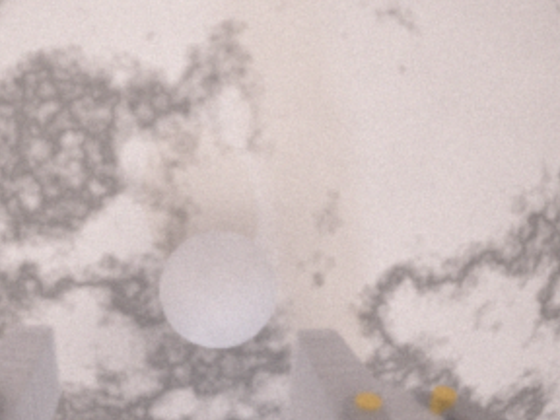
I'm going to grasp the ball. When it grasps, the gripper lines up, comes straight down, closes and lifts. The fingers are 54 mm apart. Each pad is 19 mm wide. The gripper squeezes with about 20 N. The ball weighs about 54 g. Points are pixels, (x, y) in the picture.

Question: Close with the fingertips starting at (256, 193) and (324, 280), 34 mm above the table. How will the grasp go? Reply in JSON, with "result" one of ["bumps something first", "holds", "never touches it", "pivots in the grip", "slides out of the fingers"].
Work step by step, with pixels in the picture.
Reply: Way in: clear.
Between the pads: nothing. They close 6 mm to the side of it.
Answer: {"result": "never touches it"}
